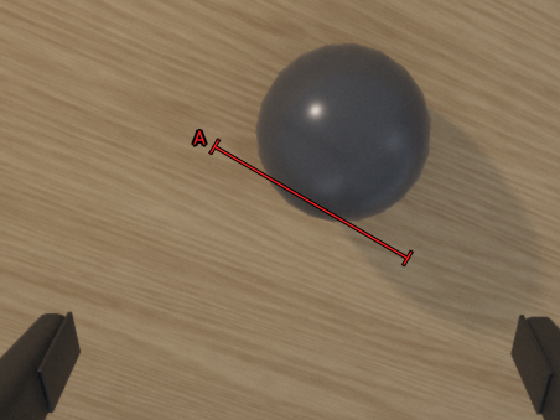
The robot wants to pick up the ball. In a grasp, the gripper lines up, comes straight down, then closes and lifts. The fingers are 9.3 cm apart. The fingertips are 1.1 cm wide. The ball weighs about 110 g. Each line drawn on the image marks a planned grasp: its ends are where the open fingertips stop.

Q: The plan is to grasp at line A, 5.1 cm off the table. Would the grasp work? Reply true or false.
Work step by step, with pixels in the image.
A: Open fingertips: (214, 146) and (407, 258)
Way in: clear.
The fingers overlap it by 1.2 cm from their tips.
They meet a corner or a slope.
That's too steep for friction to hold.
Answer: false
